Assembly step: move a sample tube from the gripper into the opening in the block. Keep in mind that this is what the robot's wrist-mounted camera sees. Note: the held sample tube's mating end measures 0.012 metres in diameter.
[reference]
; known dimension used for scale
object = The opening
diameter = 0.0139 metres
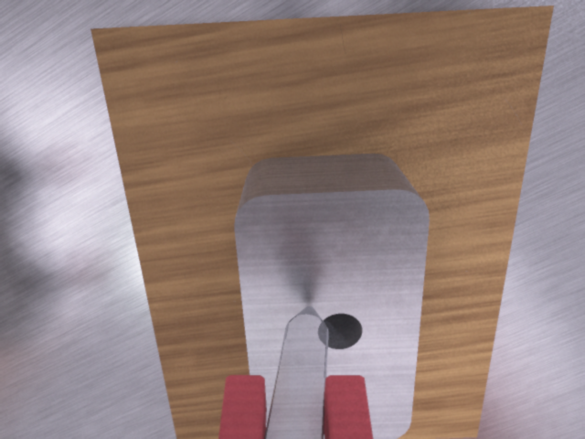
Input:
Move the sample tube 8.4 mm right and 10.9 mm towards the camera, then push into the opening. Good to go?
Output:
No. That move goes the wrong way. Swing the sample tube's tail end 6° right, pivoting on its tip. Move the sample tube 8.4 mm right and 10.9 mm away from the camera. Then slide it straight in.
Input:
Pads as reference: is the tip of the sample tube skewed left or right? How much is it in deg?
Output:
6° right
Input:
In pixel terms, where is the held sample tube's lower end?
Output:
(309, 310)
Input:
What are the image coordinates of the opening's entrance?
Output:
(340, 331)
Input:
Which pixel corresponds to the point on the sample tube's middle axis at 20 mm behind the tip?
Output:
(304, 355)
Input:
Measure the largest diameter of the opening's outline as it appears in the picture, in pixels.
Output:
45
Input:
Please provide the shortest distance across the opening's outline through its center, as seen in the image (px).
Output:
36
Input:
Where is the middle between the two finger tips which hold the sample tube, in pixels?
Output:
(294, 392)
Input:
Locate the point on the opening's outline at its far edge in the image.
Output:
(341, 349)
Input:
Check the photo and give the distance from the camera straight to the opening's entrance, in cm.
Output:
14.3 cm
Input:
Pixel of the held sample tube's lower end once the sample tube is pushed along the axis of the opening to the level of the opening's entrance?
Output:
(309, 305)
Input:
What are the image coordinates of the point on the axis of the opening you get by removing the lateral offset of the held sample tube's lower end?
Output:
(340, 336)
